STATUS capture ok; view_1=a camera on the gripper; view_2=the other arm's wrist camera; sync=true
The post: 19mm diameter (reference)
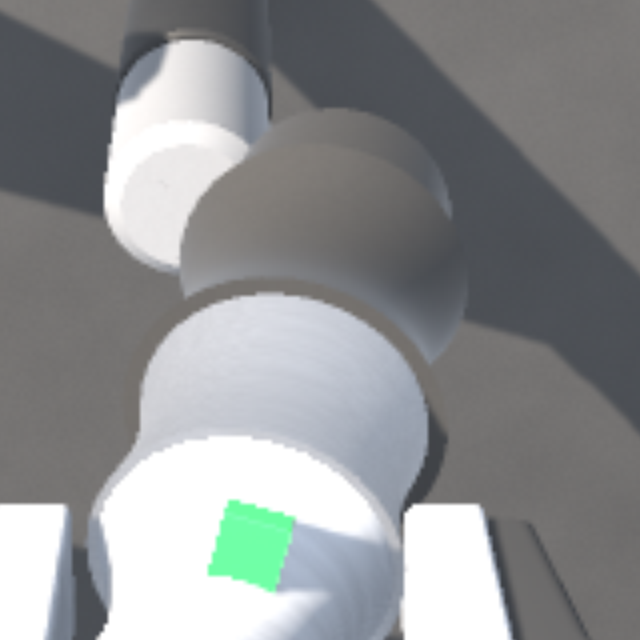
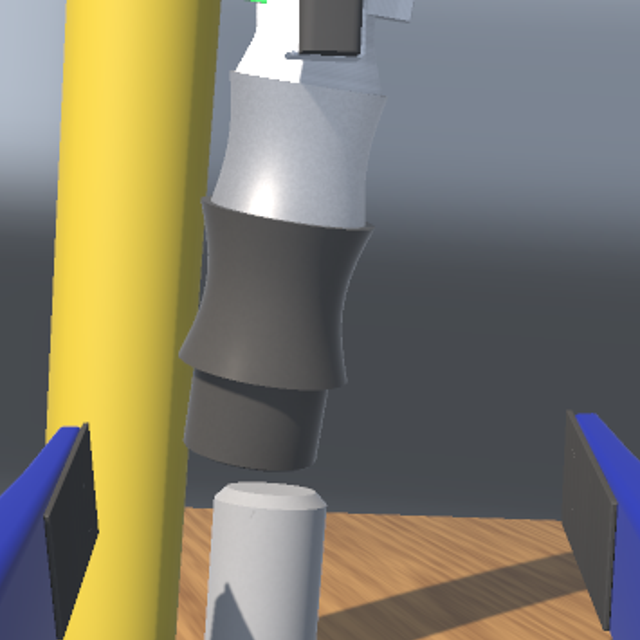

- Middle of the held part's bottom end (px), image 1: (340, 206)
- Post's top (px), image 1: (187, 206)
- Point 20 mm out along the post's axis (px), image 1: (183, 284)
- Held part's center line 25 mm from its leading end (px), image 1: (309, 322)
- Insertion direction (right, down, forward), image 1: [0.00, -0.38, 0.92]
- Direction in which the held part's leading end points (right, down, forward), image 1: [0.17, -0.44, 0.88]
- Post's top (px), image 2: (271, 488)
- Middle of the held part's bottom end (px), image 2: (249, 450)
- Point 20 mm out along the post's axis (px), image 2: (280, 370)
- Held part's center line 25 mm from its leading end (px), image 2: (271, 314)
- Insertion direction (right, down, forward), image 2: [-0.07, 0.99, 0.14]
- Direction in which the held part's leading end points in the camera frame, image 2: [-0.16, 0.94, 0.30]
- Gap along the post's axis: 4 mm
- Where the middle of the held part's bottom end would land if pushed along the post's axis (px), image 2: (247, 474)
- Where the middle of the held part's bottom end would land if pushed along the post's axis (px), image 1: (339, 190)
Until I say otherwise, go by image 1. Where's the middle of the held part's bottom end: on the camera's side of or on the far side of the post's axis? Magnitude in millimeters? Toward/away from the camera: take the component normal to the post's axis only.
1 mm to the camera's side
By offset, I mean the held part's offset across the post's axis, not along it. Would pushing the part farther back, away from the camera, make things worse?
No
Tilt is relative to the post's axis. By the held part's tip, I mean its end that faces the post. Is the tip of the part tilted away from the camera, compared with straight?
No
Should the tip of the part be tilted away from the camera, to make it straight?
Yes
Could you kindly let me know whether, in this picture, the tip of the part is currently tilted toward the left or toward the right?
The tip is tilted toward the right.
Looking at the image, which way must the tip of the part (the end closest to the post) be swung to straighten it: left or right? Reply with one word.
left
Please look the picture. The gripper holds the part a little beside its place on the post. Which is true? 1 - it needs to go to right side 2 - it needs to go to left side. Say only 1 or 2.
2
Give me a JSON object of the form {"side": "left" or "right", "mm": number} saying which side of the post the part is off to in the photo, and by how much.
{"side": "right", "mm": 17}
